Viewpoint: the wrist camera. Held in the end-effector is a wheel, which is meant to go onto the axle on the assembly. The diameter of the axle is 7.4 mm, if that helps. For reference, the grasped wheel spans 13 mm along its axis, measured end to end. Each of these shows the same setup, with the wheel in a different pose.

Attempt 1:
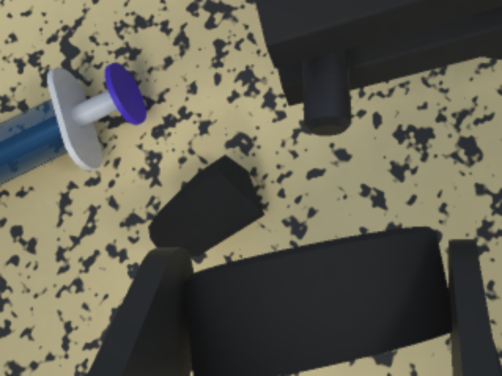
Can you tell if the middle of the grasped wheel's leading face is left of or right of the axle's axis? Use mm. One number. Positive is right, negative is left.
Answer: -2.8
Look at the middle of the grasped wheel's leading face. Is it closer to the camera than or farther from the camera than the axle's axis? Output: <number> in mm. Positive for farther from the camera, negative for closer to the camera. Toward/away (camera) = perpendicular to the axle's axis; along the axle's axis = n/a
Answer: -6.9
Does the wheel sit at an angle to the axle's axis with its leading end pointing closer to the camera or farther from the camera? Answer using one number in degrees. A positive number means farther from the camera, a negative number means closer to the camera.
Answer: -6
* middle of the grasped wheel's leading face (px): x=312, y=251

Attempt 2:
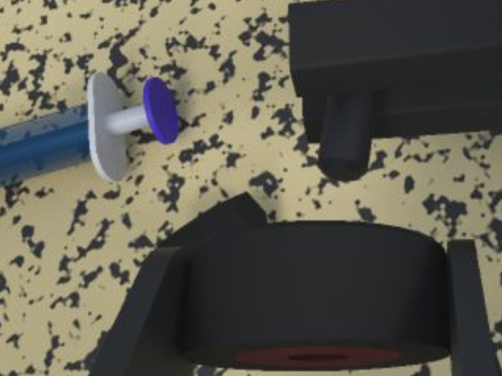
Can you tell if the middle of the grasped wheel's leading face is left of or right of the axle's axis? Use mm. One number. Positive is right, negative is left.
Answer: -1.0
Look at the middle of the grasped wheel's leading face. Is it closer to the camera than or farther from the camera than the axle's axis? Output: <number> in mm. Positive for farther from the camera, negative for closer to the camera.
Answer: 1.2
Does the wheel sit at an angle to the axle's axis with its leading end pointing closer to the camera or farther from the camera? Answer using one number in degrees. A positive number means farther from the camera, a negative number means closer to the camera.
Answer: -1
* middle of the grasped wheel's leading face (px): x=321, y=251

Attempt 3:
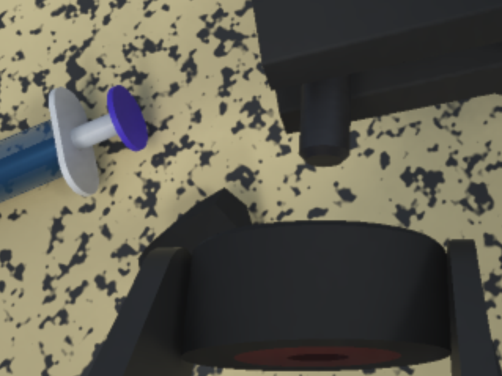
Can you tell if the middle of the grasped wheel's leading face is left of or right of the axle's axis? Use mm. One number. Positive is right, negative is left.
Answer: 0.0
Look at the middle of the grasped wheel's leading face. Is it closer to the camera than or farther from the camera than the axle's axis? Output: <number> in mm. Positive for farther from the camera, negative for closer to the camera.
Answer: 0.0
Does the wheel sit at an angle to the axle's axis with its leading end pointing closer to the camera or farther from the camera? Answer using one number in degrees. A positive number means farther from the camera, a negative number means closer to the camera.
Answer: 0
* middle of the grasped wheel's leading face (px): x=321, y=251

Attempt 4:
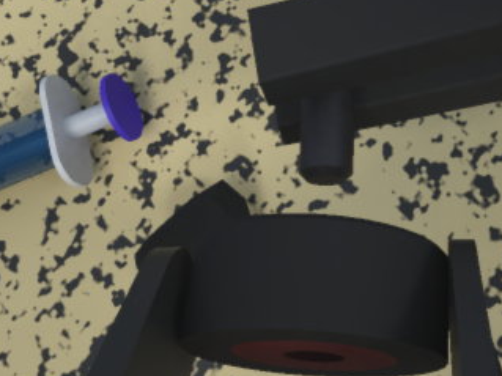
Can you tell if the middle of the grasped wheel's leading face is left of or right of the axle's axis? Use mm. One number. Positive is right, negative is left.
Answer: 0.1
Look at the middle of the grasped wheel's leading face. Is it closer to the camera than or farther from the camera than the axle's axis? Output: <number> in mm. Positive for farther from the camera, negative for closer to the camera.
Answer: 4.8
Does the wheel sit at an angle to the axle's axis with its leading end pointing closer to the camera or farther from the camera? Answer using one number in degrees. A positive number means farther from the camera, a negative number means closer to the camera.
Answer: 6
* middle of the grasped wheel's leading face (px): x=324, y=252

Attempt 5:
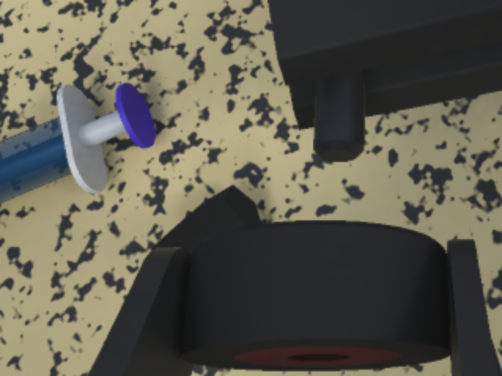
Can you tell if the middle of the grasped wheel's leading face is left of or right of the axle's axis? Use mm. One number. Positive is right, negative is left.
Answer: -2.1
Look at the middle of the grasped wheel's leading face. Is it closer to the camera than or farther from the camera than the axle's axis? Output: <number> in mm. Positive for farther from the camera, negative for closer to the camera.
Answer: 0.4
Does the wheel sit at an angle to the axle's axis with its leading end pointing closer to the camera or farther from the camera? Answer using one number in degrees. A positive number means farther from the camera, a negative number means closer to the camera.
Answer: 0
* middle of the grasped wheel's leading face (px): x=321, y=251

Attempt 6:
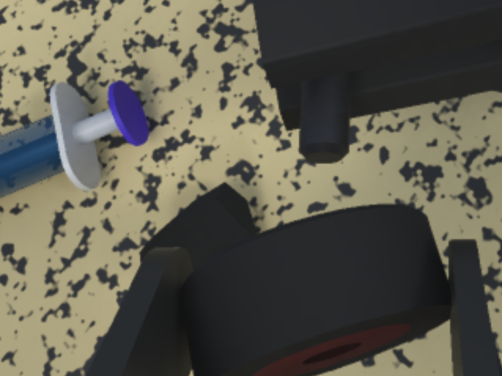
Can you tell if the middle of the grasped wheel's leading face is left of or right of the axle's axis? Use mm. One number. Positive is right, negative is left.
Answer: -1.8
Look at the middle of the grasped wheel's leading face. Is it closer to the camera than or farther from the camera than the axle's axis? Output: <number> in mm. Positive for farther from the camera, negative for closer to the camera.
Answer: -0.9
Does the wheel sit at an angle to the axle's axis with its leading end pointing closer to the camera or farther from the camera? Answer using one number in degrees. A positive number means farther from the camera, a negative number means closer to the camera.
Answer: 2
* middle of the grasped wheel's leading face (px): x=307, y=252

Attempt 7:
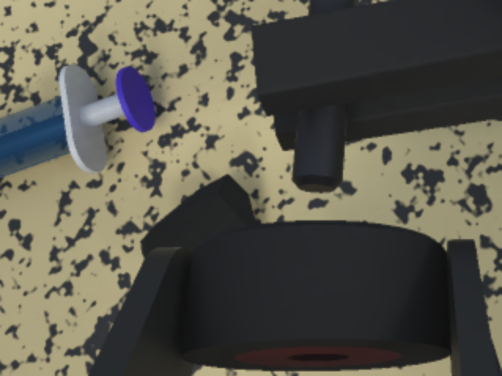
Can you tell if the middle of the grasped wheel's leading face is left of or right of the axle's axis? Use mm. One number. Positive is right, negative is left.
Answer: 1.4
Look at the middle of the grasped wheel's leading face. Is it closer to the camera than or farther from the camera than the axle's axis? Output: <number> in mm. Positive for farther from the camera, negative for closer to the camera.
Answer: -3.7
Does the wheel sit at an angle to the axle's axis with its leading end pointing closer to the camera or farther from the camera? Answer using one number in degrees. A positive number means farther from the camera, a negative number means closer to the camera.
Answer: 4
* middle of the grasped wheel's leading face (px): x=321, y=251

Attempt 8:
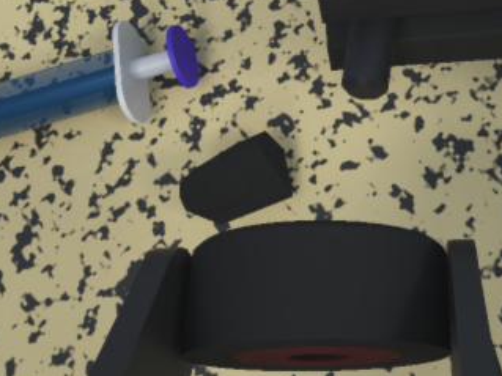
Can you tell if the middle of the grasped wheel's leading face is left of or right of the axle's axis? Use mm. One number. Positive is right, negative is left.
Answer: -2.6
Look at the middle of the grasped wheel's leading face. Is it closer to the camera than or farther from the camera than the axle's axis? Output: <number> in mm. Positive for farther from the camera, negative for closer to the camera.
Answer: -2.9
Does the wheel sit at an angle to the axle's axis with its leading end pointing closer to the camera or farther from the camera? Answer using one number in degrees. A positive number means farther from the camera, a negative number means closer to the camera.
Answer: 1
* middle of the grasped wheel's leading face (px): x=321, y=251
